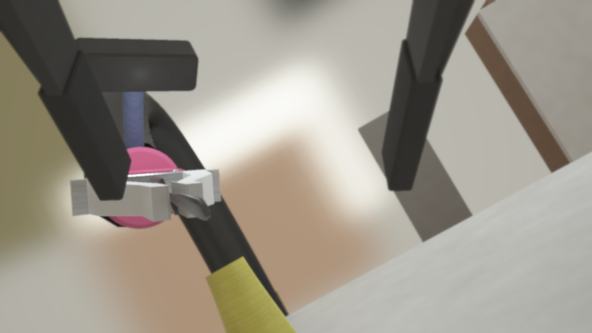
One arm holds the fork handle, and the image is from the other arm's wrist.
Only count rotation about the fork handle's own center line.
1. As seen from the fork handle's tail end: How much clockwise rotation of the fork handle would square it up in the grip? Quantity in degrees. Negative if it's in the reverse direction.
-20.6

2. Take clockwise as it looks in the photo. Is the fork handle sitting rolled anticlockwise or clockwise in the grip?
anticlockwise
